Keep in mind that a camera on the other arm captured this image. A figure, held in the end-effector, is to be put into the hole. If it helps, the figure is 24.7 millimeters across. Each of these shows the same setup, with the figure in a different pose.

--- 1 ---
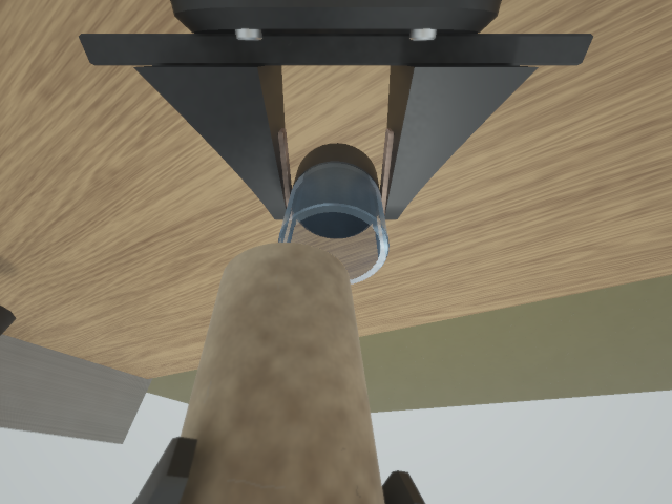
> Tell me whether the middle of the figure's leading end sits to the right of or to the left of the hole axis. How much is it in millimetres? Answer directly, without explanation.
left, 9.4 mm

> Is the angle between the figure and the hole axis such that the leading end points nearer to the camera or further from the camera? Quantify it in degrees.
nearer, 2°

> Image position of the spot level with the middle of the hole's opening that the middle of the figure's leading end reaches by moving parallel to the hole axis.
[299, 226]

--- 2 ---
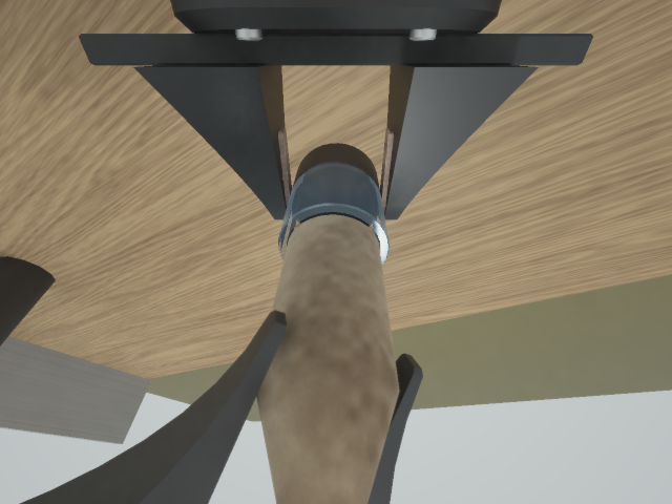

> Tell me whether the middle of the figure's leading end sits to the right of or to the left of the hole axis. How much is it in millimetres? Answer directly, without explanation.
0.0 mm

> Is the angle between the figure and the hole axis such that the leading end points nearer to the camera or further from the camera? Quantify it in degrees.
0°

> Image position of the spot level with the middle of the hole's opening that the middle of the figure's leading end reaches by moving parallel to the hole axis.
[333, 251]

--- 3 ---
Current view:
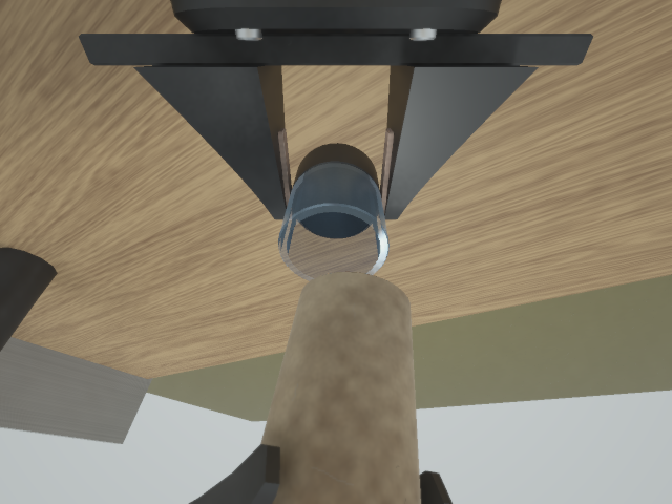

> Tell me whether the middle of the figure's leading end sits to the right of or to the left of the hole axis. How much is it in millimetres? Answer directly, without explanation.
right, 5.3 mm

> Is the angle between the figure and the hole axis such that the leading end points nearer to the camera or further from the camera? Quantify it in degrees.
nearer, 5°

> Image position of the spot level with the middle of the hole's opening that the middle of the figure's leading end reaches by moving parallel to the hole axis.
[352, 253]
